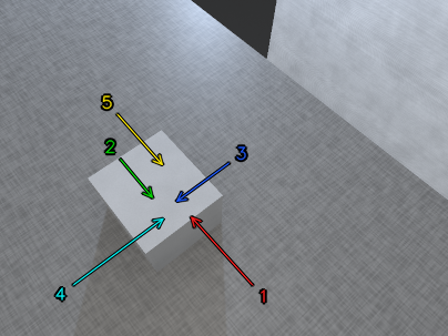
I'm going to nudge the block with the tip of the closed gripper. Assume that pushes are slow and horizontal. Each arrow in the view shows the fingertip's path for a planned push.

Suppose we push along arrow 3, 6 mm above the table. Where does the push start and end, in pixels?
From (229, 163) to (177, 200)

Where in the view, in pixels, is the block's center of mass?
(159, 201)

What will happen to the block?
It slides along with almost no turn.
